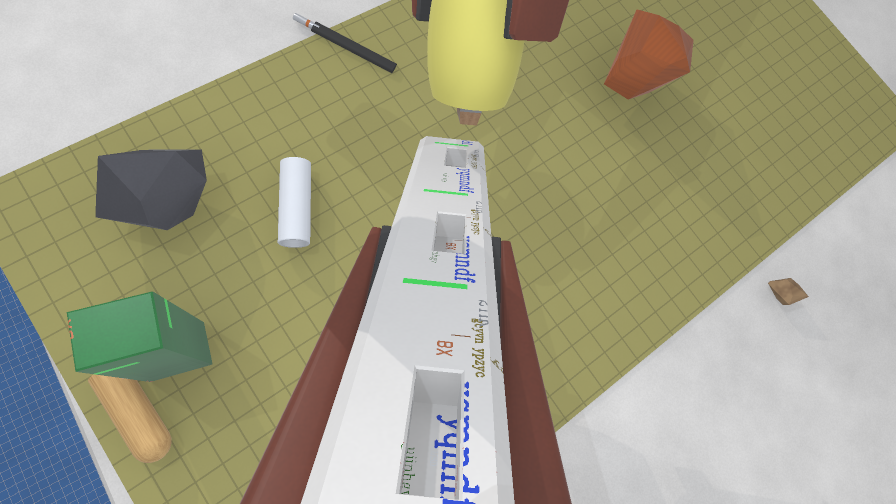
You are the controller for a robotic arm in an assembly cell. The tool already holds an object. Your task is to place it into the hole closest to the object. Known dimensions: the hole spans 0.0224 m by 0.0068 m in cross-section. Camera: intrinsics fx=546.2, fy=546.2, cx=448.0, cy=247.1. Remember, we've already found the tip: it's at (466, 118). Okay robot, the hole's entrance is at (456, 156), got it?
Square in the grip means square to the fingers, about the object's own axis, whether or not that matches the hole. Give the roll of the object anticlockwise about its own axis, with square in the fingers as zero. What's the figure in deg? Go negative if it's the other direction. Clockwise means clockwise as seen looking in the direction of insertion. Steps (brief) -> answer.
Across its tip, its midline runs from (458, 117) to (474, 119)
Square in the fingers, that would run from (460, 118) to (472, 118)
So it's rolled about 31° clockwise
So: -31

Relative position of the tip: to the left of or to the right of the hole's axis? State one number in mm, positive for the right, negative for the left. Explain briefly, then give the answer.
Tip at (466, 118), hole at (456, 156)
Gap along the axis ≈ 13.2 mm
Pushed straight in, it lands at (462, 157)
Its miss has a component of 5.7 px to the right
Scale that way ≈ 2.95 px/mm
Offset = 5.7 / 2.95 = 1.9 mm
So: 1.9

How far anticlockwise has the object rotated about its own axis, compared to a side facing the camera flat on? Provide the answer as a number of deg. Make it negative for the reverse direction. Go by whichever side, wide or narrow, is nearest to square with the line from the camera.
5

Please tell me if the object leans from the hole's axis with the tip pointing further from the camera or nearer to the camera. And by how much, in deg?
0°
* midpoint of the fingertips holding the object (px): (478, 29)
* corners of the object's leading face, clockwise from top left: (457, 112), (472, 113), (476, 125), (460, 124)
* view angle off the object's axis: 78°
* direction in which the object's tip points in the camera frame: [-0.10, 0.90, 0.43]
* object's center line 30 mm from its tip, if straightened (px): (477, 20)
